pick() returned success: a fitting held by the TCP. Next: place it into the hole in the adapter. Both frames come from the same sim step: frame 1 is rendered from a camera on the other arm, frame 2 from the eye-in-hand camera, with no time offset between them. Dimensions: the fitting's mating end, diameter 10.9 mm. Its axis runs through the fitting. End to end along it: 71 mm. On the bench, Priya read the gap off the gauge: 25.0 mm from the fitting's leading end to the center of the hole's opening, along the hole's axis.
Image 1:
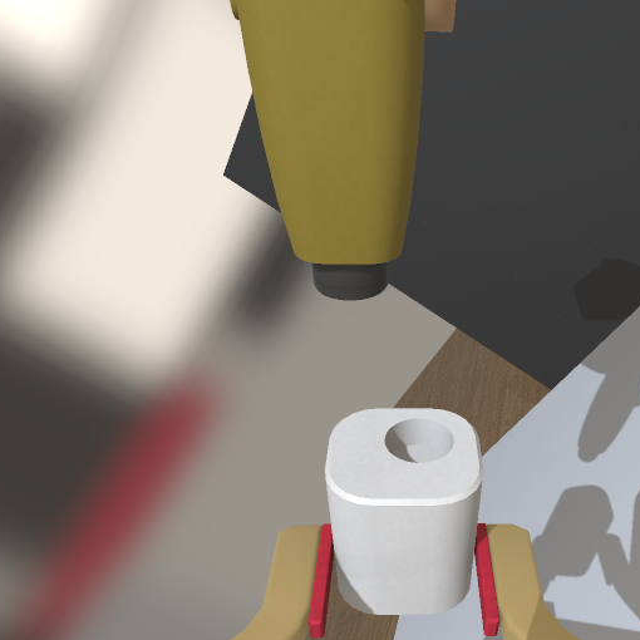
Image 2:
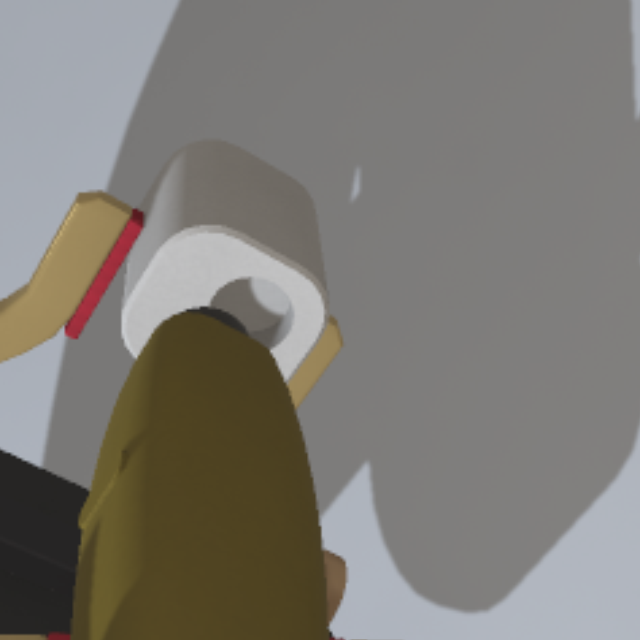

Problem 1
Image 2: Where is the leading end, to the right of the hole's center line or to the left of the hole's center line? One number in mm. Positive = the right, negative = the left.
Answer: -6

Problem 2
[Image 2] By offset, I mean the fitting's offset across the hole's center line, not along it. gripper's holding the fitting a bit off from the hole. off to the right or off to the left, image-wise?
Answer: to the left

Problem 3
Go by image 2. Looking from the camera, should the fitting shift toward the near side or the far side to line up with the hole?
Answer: Far side

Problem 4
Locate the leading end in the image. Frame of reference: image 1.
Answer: [351, 284]

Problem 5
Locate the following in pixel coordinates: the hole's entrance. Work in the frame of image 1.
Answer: [419, 439]

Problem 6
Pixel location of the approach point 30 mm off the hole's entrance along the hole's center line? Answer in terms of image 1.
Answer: [422, 268]

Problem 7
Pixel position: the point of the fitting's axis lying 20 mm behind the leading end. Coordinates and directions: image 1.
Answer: [342, 133]

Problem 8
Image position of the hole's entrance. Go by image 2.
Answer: [250, 316]

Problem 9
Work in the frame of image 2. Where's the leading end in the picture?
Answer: [204, 347]

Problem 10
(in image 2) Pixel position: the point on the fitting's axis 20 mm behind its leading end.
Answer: [202, 449]

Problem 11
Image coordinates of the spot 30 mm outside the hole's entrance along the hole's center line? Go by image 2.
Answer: [255, 445]

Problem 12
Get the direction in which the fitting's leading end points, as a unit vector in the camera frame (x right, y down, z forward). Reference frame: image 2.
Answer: [-0.01, -0.60, 0.80]

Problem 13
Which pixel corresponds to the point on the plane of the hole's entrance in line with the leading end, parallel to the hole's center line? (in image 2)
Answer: [205, 247]

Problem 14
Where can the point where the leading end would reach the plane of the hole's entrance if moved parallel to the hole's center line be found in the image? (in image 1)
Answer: [360, 419]

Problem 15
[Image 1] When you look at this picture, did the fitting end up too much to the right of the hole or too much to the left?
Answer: left

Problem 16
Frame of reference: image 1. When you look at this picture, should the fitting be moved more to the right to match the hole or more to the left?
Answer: right
